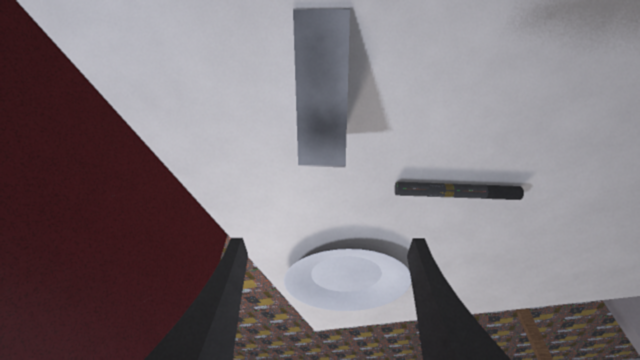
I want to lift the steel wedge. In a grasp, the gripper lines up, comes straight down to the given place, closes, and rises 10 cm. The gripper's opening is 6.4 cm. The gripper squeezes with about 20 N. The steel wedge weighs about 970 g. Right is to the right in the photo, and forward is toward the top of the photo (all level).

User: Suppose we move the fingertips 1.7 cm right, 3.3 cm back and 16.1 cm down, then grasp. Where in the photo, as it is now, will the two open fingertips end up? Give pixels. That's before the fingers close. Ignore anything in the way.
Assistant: (308, 108) and (383, 107)

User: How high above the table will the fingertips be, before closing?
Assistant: 2.0 cm

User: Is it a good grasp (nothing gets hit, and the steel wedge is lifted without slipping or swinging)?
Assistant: No.

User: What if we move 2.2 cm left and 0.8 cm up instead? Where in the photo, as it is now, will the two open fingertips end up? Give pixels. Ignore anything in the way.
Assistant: (183, 262) and (354, 263)

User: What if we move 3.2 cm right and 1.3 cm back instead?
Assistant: (326, 264) and (480, 264)

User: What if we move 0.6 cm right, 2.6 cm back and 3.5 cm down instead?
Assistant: (277, 217) and (397, 217)

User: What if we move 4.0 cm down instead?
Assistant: (261, 175) and (393, 175)
